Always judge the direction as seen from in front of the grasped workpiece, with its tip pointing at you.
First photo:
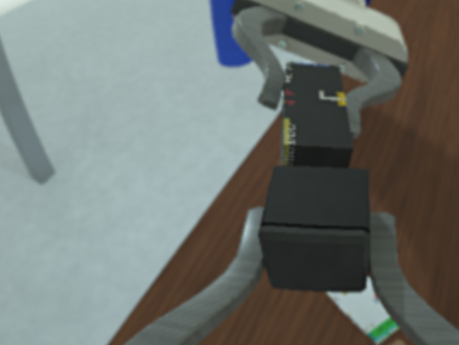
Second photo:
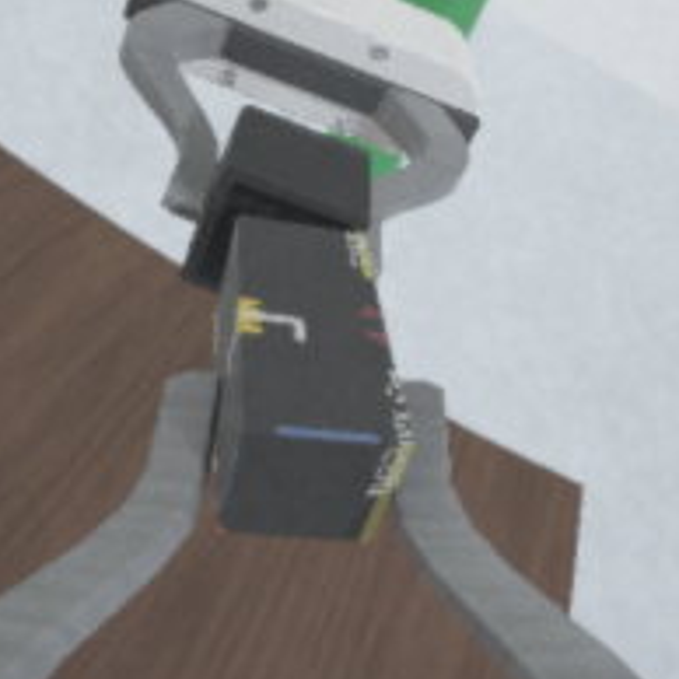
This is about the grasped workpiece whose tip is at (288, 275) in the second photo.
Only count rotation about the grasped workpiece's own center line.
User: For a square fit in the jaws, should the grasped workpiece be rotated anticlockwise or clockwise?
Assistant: Clockwise
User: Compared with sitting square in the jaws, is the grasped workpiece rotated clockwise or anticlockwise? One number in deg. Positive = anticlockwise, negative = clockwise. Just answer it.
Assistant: +14.4
